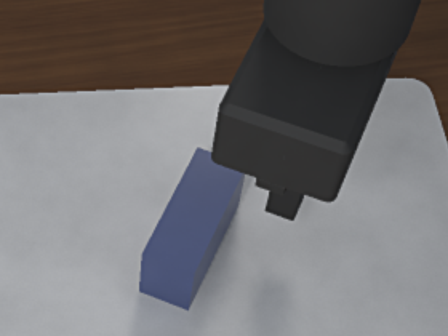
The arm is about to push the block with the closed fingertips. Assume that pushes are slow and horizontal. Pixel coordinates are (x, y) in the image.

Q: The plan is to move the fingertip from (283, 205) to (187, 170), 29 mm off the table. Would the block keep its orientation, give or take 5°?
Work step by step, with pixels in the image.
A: In the image, it goes mostly left.
The center of mass is at (193, 228). Projected to the push's height, it's at (194, 216).
The push's line passes above the center of mass.
Pushing left, above the center of mass, turns it counterclockwise.
Answer: No.
